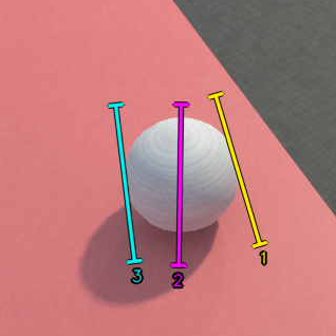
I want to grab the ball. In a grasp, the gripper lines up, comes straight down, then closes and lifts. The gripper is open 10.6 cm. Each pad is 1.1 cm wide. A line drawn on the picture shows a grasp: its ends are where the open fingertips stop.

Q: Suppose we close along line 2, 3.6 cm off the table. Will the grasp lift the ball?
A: Yes.
